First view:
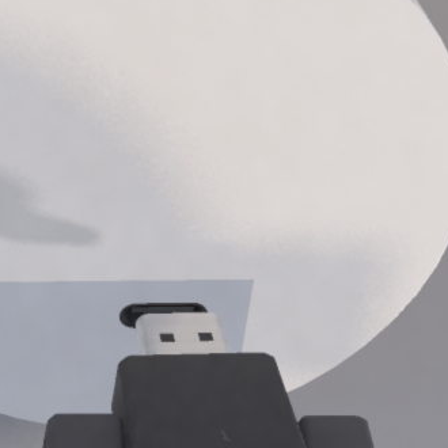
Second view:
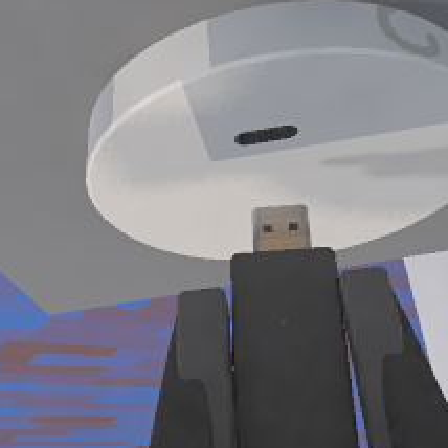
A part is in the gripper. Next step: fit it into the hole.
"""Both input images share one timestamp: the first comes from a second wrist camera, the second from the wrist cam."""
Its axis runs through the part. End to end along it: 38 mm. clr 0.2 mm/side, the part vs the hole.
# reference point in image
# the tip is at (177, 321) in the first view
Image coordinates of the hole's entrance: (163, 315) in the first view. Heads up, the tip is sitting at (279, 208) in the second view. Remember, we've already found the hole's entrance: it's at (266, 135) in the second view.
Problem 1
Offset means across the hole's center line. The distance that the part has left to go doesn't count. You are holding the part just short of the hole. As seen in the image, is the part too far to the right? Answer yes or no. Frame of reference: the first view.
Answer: Yes
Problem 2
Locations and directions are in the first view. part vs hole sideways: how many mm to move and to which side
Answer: 1.3 mm, left
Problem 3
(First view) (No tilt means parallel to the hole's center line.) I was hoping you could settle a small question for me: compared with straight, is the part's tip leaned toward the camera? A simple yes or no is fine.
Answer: No
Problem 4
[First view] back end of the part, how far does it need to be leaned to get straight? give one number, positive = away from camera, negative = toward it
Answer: +2°
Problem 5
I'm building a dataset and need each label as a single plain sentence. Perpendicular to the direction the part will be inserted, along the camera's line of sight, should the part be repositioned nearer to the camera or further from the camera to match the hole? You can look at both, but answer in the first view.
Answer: It should be repositioned further from the camera.
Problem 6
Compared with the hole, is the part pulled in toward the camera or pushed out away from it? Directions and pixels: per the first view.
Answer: Pulled in
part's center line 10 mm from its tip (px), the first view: (199, 405)
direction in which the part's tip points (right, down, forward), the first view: [-0.16, -0.43, 0.89]
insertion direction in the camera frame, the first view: [-0.10, -0.47, 0.88]
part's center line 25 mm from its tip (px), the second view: (294, 407)
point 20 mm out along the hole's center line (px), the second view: (285, 273)
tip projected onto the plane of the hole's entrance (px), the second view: (272, 160)
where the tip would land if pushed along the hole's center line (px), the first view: (169, 262)
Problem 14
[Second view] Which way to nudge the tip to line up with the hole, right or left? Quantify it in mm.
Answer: left, 0.4 mm
